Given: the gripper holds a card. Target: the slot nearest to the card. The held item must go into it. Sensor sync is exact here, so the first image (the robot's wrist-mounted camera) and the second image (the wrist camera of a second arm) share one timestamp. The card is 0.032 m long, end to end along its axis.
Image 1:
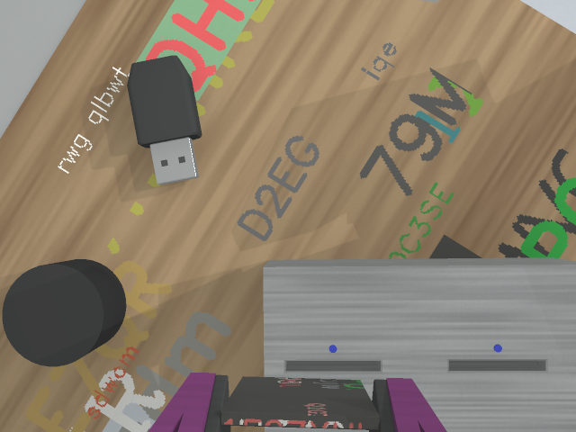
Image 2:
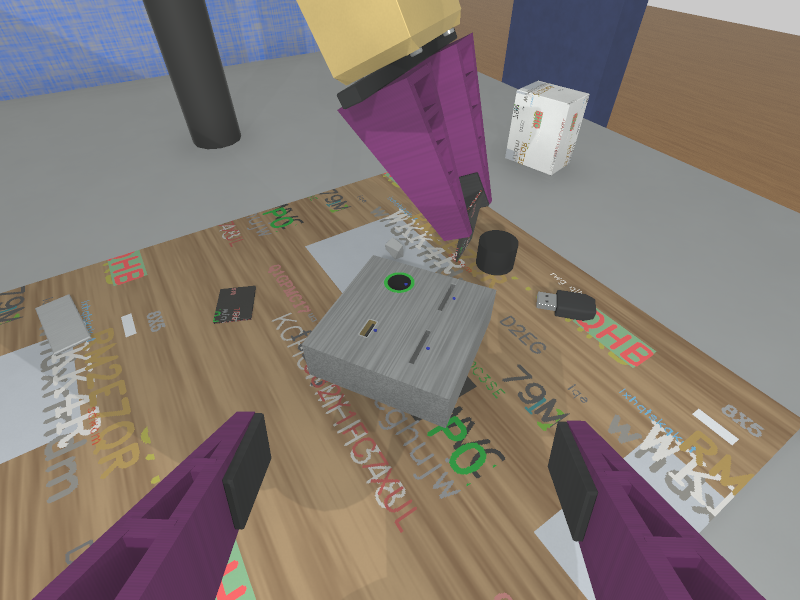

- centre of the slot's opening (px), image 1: [333, 366]
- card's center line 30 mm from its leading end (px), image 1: [299, 417]
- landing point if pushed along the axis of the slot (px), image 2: [458, 290]
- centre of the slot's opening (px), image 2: [446, 296]
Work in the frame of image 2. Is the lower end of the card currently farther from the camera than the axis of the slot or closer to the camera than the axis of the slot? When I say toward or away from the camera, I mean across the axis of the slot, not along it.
farther
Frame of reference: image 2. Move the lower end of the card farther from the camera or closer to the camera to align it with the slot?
closer
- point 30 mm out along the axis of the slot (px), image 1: [339, 402]
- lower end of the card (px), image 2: [463, 249]
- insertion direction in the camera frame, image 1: [0.03, 0.01, 1.00]
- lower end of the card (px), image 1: [301, 383]
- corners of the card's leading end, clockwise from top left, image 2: [468, 237], [471, 238], [457, 262], [453, 261]
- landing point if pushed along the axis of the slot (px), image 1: [302, 349]
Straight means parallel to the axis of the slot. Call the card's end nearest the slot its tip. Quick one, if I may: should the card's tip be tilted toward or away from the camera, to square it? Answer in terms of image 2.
Toward
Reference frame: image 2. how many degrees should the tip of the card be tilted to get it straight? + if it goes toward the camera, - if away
+2°
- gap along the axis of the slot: 31.1 mm
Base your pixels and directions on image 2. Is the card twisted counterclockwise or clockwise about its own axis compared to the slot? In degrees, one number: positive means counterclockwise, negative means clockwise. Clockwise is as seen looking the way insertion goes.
-2
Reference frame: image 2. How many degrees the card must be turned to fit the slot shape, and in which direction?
2° counterclockwise
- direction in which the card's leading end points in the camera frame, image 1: [0.03, 0.11, 0.99]
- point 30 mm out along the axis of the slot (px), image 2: [450, 257]
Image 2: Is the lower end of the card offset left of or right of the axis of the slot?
right
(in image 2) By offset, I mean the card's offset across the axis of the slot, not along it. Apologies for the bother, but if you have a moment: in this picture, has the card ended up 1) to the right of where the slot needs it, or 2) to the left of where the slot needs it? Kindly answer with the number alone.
1
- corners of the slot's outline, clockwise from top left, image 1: [285, 361], [380, 361], [381, 371], [285, 371]
